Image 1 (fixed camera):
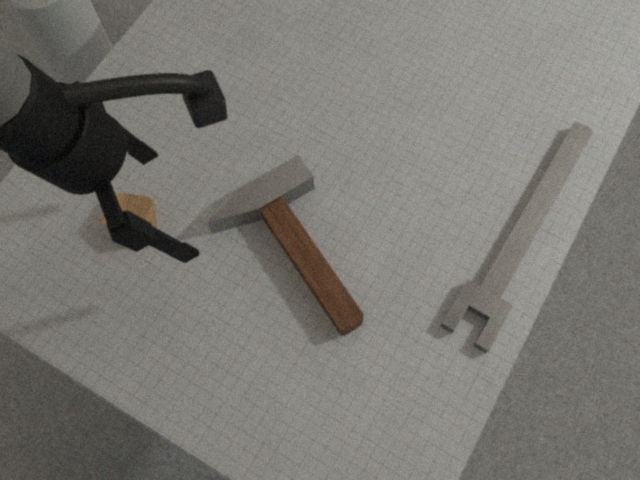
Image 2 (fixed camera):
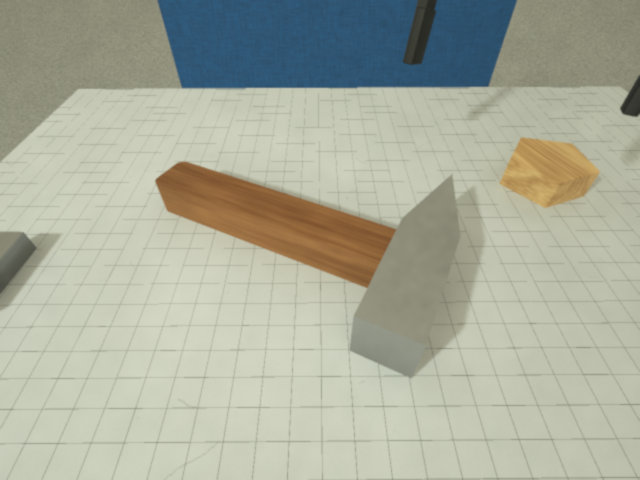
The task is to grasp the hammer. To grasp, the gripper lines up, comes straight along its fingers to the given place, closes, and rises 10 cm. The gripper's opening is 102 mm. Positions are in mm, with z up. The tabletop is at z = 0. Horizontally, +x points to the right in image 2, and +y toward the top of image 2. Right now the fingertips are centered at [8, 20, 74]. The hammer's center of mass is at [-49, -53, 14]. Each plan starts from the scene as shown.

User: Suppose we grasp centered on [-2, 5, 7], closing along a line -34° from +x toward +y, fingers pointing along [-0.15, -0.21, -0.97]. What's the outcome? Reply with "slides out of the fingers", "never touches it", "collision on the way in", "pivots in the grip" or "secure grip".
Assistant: slides out of the fingers

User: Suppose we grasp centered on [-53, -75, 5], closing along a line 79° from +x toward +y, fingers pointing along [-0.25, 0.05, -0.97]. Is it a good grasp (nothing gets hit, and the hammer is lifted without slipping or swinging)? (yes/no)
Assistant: no

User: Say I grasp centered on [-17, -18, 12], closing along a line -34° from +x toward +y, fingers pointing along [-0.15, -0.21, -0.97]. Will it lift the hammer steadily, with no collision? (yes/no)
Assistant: no

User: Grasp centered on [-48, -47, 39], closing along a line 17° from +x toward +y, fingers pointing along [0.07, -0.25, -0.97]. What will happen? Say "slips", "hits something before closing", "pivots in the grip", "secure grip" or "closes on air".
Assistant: closes on air

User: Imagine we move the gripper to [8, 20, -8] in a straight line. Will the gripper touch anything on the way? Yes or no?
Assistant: Yes

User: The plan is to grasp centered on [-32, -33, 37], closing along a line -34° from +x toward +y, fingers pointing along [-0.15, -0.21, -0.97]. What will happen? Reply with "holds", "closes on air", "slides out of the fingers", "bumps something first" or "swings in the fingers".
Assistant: closes on air

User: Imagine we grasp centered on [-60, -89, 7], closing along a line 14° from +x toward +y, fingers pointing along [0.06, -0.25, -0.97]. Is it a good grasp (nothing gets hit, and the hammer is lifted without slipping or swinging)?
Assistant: No.

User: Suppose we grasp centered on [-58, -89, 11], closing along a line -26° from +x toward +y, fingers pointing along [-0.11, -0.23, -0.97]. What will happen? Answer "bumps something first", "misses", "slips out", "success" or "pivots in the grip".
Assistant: success
